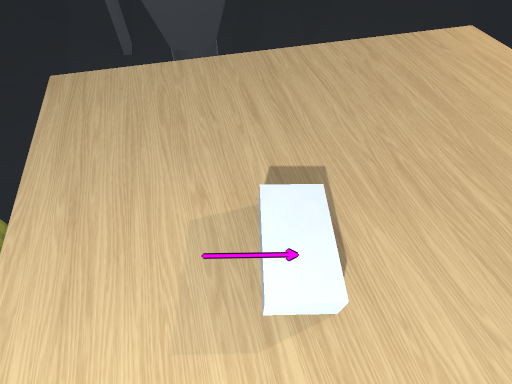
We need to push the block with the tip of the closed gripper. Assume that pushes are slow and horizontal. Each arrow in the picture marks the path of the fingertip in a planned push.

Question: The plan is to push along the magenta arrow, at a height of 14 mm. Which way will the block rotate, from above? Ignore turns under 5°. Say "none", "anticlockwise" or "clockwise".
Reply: anticlockwise
